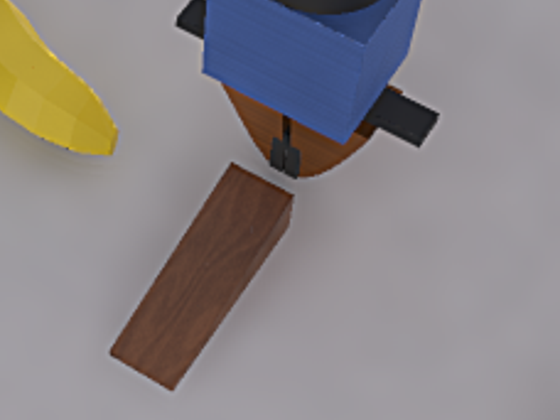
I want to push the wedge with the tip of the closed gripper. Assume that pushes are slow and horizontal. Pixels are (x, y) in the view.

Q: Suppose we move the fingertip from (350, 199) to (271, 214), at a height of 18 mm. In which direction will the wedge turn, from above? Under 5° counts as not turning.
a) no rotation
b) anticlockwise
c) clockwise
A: b
